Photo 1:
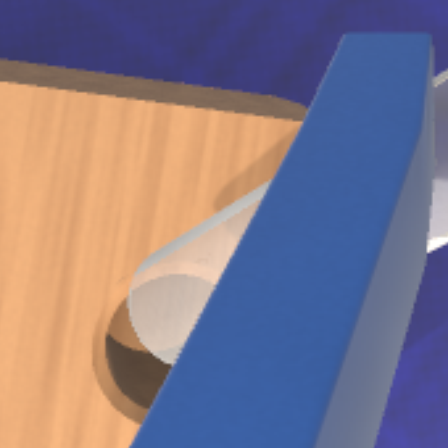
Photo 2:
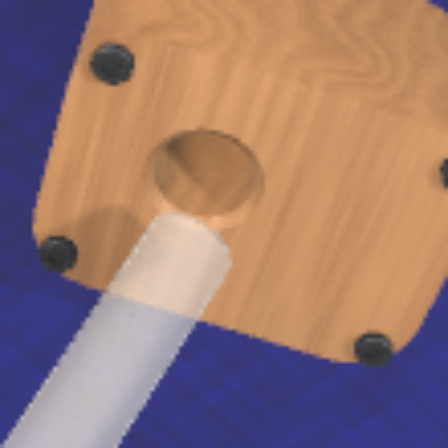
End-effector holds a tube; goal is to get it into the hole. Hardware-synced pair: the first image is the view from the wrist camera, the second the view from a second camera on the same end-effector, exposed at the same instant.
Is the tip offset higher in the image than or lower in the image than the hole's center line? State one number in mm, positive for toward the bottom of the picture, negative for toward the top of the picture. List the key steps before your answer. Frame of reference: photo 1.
Tip at (182, 307), hole at (176, 346)
Gap along the axis ≈ 7.7 mm
Pushed straight in, it lands at (176, 296)
Its miss has a component of 50.1 px toward the top of the picture
Scale that way ≈ 8.97 px/mm
Offset = 50.1 / 8.97 = 5.6 mm
=> -5.6
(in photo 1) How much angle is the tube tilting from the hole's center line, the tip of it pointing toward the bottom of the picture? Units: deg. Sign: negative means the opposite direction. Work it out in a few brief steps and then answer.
Tip at (182, 307)
10 mm back along its center line: (222, 284)
If it were straight, that would be at (189, 323)
The difference has a component of 35.3 px toward the top of the picture
At about 9.58 px/mm, that's 35.3 / 9.58 = 3.7 mm
Its back end leans asin(3.7 / 10) = 22° that way, so its tip points toward the bottom of the picture
=> 22
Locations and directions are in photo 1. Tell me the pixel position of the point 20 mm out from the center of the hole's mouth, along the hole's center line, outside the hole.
(191, 382)
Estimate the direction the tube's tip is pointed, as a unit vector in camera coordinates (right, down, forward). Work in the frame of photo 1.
[-0.55, 0.41, 0.73]
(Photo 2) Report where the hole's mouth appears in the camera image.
(203, 181)
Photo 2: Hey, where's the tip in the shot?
(194, 239)
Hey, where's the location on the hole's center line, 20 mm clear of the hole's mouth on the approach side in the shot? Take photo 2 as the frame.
(191, 259)
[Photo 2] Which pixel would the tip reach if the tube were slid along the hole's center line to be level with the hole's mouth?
(199, 210)
